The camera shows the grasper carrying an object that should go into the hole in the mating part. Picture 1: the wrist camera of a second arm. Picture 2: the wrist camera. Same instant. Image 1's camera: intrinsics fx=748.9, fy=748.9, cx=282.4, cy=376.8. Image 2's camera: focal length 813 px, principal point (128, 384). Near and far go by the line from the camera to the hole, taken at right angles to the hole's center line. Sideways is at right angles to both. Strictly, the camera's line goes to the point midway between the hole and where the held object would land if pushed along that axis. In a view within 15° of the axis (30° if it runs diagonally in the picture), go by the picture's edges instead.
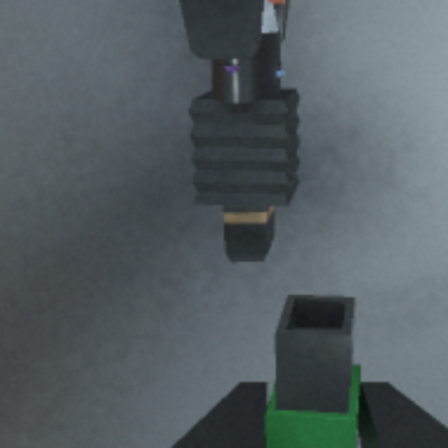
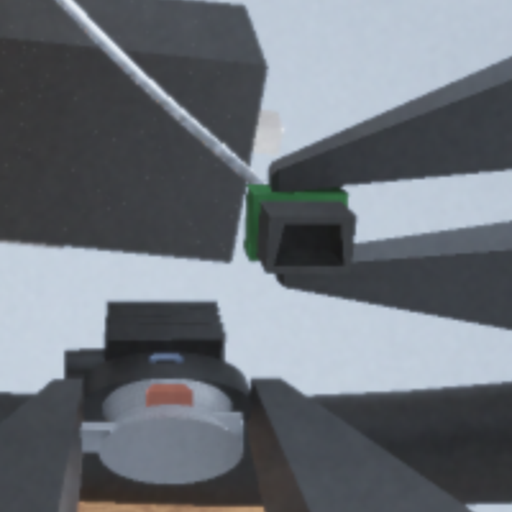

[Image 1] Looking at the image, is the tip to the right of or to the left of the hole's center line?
left
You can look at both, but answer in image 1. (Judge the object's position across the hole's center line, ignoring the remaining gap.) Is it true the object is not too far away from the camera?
No
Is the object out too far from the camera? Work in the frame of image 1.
Yes
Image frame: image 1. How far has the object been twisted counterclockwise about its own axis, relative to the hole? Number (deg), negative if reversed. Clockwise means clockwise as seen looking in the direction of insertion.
0
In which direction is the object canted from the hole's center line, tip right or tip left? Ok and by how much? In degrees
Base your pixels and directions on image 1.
0°
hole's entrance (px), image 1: (317, 313)
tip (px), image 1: (251, 254)
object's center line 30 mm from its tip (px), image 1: (247, 95)
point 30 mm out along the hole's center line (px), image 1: (320, 120)
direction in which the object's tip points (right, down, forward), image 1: [0.01, 0.89, 0.45]
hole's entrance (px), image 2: (310, 245)
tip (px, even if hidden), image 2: (159, 320)
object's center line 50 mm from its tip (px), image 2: (169, 437)
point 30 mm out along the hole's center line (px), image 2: (347, 294)
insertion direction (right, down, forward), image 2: [0.00, -0.42, 0.91]
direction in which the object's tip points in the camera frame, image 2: [0.00, -0.42, 0.91]
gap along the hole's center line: 0 mm
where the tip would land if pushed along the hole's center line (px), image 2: (159, 320)
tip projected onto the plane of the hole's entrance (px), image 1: (251, 255)
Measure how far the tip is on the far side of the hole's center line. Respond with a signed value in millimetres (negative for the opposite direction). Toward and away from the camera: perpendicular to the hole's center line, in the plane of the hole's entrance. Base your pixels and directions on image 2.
4
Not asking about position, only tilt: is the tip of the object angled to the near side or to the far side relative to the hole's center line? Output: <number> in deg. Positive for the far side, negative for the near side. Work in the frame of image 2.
0
